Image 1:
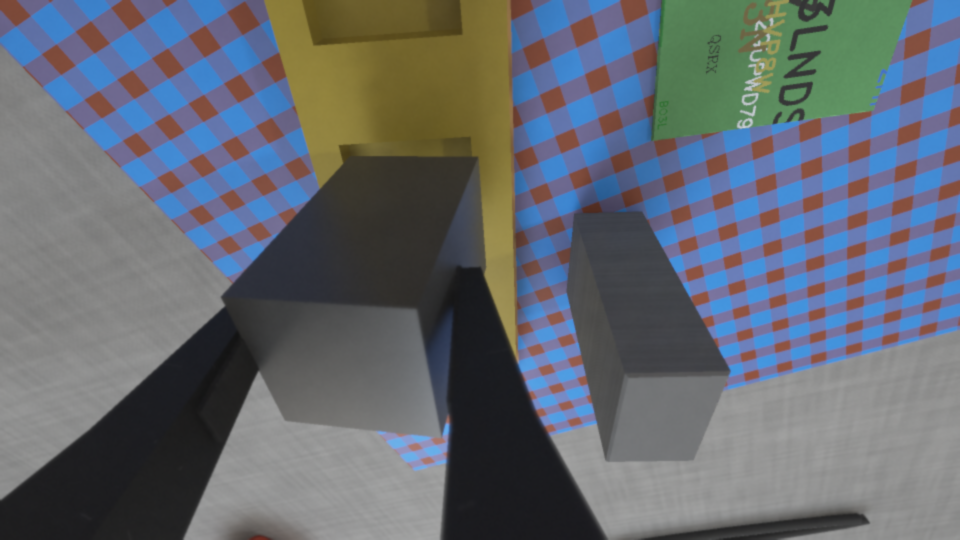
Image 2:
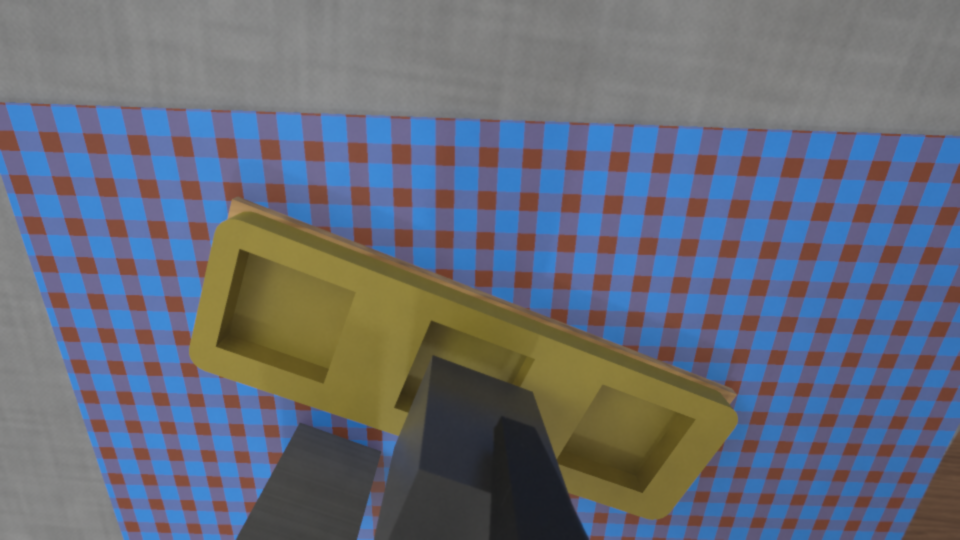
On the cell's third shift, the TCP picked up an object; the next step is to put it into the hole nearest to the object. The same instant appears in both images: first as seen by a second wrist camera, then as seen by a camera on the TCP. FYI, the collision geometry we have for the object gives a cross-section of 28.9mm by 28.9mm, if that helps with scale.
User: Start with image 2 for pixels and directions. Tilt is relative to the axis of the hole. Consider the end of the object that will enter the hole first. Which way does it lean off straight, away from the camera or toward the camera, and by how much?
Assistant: Away from the camera, 9°
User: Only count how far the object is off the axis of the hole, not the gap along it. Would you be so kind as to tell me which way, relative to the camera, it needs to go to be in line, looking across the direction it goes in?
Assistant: Toward the camera
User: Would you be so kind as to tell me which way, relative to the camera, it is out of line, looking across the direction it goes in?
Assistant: Away from the camera
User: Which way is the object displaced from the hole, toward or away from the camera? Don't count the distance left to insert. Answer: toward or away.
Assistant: away
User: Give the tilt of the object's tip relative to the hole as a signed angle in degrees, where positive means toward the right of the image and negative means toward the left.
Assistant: -3°
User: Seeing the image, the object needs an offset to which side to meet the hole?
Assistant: The left
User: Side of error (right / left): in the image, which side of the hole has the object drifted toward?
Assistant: Right
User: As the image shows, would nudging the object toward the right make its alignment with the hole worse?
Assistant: Yes
